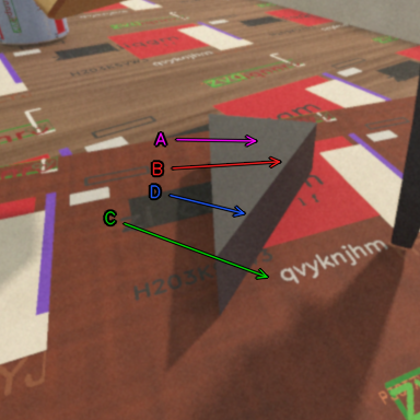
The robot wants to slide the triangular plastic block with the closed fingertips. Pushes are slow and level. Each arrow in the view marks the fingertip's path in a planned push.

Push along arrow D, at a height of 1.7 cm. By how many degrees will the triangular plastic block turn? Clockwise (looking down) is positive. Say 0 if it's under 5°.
-24
